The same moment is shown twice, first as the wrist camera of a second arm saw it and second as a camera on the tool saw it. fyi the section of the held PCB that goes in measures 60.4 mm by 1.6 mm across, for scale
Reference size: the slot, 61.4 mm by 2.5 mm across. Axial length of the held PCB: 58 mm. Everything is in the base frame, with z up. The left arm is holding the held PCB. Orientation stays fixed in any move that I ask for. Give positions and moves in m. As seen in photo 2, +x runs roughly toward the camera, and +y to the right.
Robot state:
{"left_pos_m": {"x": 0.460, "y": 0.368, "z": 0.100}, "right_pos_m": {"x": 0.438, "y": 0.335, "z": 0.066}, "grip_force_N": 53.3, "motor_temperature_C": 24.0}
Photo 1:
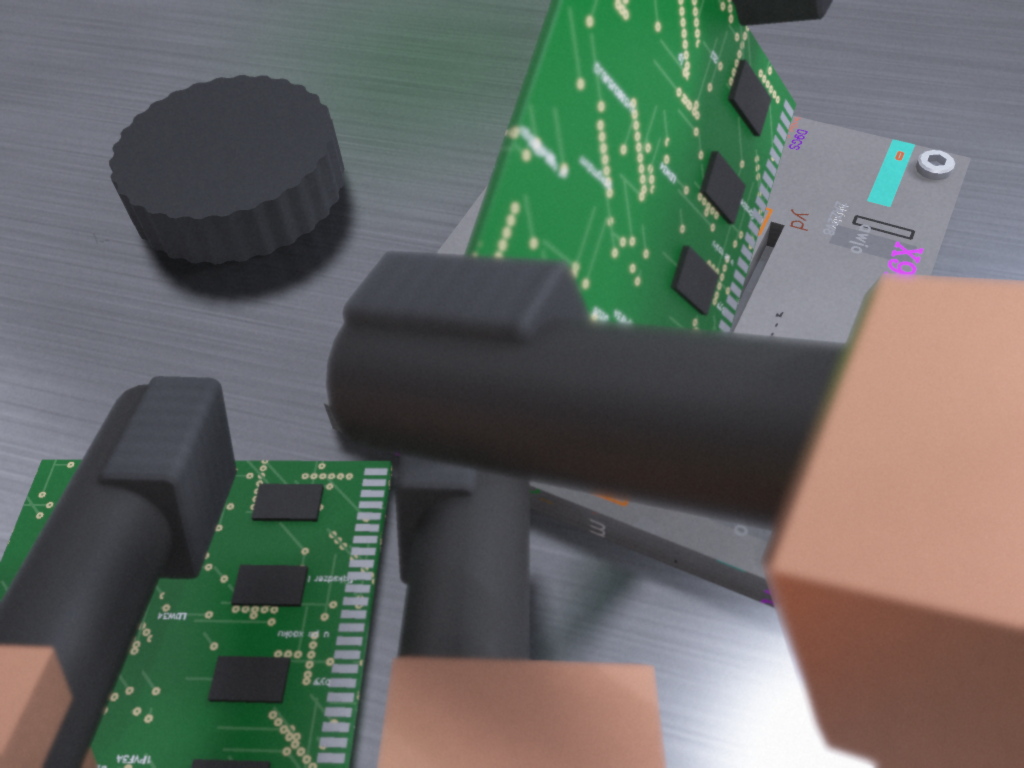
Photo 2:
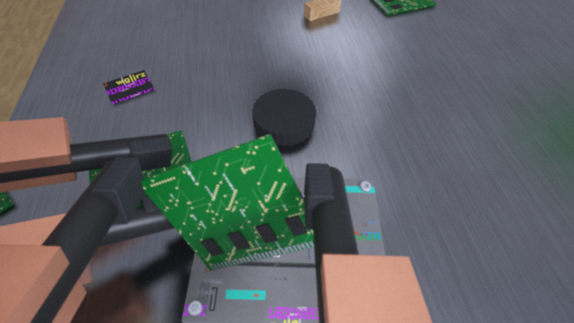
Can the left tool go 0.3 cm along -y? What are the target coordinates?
{"x": 0.460, "y": 0.365, "z": 0.100}
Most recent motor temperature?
24.0 C
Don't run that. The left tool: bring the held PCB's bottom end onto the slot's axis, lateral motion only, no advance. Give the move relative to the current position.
{"x": -0.002, "y": 0.000, "z": 0.000}
